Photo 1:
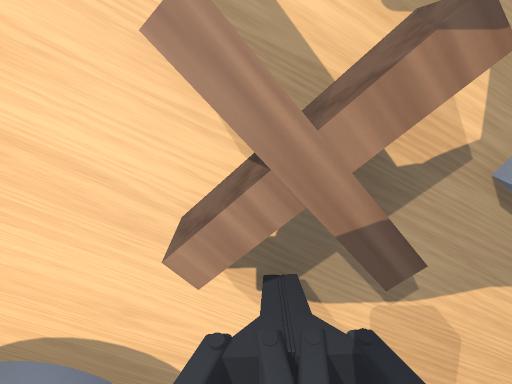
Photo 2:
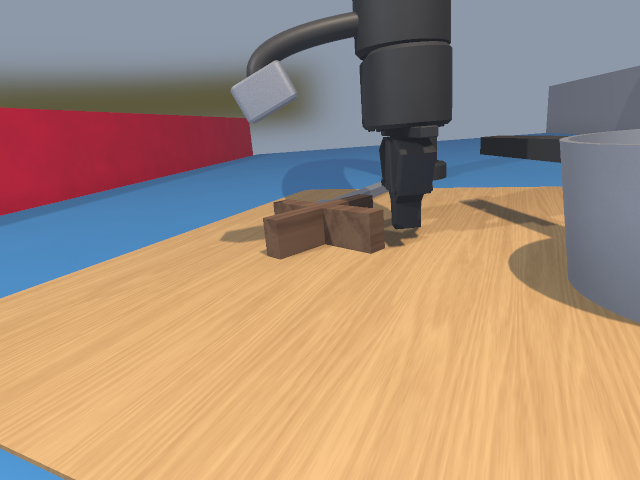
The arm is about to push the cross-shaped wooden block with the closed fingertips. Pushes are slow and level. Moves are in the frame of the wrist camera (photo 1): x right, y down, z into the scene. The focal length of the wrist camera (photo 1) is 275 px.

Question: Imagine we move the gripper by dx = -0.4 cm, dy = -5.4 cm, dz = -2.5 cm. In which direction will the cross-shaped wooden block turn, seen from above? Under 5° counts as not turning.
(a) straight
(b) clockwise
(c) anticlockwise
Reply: b
